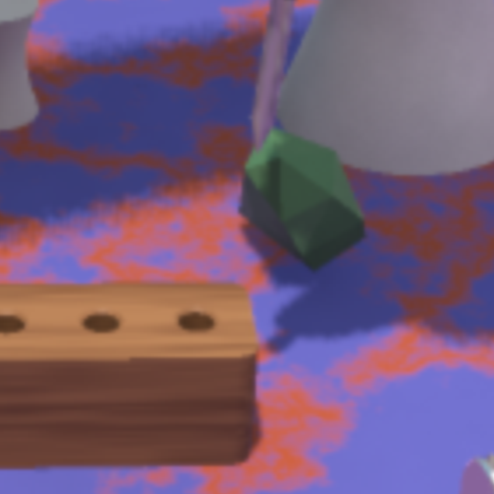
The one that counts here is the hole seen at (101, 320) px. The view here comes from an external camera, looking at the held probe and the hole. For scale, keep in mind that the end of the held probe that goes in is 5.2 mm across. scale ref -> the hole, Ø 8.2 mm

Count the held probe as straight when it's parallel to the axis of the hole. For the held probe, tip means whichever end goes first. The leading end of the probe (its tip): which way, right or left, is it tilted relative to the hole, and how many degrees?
Left, 5°

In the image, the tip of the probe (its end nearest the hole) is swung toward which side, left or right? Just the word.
left

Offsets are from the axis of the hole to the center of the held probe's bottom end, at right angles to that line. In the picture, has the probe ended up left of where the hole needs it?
No

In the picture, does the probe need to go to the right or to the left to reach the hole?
It needs to go to the left.

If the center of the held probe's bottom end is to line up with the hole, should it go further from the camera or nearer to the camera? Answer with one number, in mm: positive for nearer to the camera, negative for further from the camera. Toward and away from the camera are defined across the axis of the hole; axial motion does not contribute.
16.5

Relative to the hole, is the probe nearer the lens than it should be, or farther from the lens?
Farther

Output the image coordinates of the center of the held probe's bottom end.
(257, 151)

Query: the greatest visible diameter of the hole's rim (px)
37 px

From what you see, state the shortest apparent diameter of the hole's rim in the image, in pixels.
20 px

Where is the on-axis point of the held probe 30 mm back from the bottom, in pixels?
(278, 27)

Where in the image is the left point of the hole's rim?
(82, 319)

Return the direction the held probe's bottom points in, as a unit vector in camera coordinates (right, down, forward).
[-0.13, 0.86, 0.50]

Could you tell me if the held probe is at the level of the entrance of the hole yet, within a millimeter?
No

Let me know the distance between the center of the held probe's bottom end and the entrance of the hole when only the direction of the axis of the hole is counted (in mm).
35.3 mm

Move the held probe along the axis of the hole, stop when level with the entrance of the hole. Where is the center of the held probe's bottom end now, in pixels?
(248, 287)
